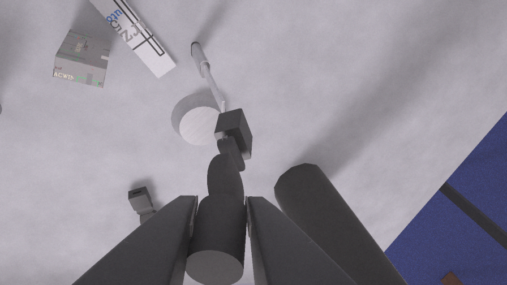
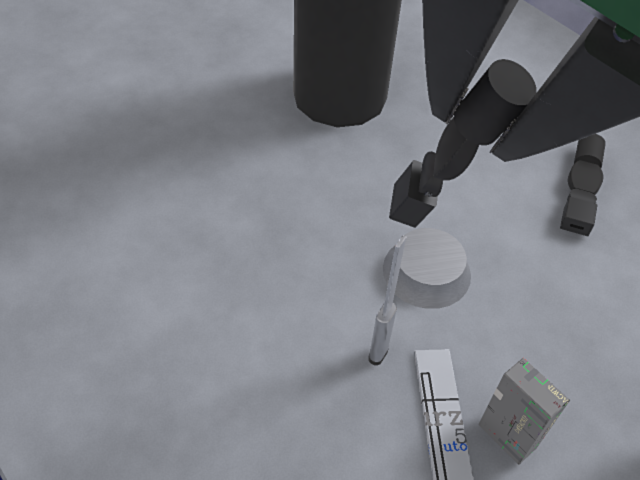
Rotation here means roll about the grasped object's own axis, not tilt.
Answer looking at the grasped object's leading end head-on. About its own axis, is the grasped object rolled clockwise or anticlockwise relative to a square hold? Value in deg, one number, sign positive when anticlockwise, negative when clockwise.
-22

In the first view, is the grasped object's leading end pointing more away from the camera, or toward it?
away

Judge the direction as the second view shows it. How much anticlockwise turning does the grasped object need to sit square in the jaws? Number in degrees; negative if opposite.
-22
